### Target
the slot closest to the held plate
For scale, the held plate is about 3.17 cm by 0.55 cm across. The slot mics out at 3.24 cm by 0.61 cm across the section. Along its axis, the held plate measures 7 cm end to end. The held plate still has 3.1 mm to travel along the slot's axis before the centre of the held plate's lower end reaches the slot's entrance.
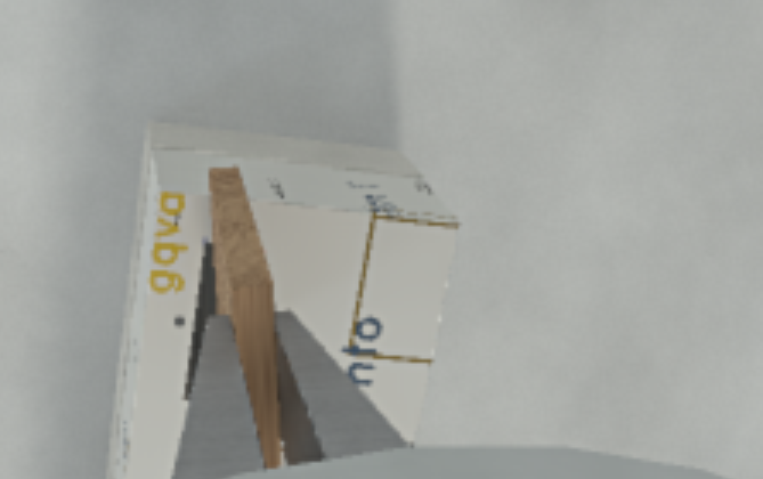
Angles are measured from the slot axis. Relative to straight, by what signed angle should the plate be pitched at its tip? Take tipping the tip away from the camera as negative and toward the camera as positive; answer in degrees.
+2°

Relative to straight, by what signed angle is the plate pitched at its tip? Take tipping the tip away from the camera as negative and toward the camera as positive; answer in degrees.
-2°

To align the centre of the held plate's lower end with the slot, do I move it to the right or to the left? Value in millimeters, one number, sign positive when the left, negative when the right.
6.7

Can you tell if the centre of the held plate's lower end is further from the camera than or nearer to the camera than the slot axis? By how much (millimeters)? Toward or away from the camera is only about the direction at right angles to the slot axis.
14.3 mm nearer

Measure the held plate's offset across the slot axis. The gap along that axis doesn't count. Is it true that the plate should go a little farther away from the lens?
Yes

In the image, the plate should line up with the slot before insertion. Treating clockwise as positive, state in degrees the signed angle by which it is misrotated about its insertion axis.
-11°

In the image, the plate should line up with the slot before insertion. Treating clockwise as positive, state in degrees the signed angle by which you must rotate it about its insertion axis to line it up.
+11°

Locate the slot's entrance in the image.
[209, 324]

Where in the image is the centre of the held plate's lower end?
[228, 251]

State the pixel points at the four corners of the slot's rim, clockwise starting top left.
[204, 241], [237, 245], [214, 402], [183, 400]

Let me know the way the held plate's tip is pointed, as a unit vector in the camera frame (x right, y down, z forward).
[-0.01, -0.35, 0.94]

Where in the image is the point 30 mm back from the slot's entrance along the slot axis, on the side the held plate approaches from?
[223, 387]

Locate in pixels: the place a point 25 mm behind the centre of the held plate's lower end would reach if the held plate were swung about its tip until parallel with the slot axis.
[241, 297]

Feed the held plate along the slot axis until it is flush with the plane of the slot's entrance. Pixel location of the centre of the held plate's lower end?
[227, 246]

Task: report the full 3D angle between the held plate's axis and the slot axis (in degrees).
2
